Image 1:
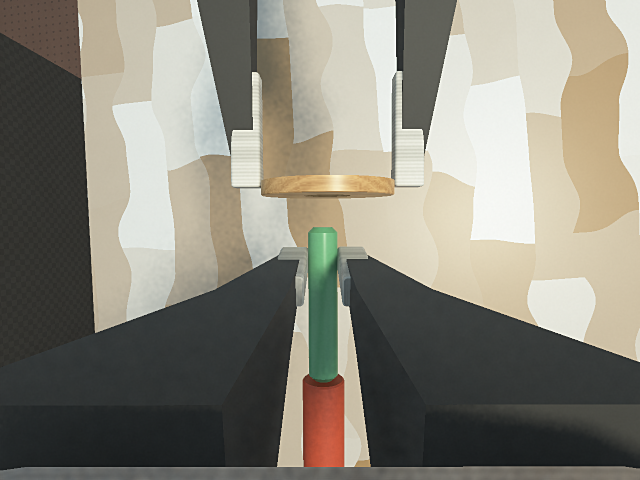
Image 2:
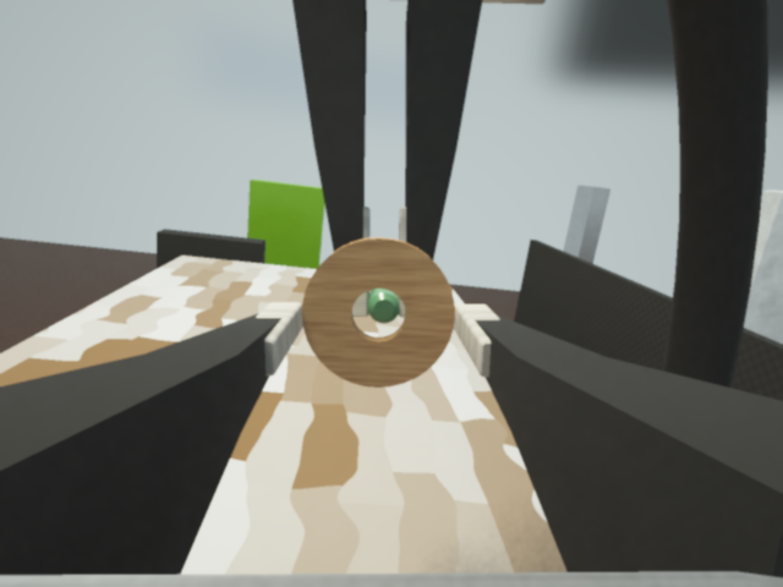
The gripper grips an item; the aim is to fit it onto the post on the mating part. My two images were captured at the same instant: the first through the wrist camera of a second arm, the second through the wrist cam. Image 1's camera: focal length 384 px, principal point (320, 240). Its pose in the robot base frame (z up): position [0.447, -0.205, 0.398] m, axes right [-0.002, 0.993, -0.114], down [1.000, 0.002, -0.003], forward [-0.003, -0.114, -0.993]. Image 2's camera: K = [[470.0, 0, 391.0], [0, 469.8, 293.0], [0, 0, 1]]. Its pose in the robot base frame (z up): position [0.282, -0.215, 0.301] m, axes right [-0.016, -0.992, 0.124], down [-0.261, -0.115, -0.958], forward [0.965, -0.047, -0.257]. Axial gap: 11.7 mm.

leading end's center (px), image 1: (327, 195)
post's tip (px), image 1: (322, 227)
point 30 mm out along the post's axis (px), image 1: (322, 147)
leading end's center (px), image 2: (378, 311)
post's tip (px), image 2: (384, 309)
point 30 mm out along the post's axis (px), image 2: (384, 333)
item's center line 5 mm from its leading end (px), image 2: (378, 315)
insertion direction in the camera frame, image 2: [-0.02, -0.20, 0.98]
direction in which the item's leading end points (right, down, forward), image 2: [-0.02, -0.20, 0.98]
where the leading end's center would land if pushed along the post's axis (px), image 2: (378, 303)
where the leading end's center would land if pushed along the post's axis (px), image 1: (327, 227)
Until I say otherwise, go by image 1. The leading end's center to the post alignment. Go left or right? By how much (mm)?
left, 2 mm
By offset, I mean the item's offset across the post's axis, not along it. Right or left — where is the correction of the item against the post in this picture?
Left
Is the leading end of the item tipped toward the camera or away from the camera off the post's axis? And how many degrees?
0.0°
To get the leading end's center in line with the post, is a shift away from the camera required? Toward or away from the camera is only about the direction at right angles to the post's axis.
yes
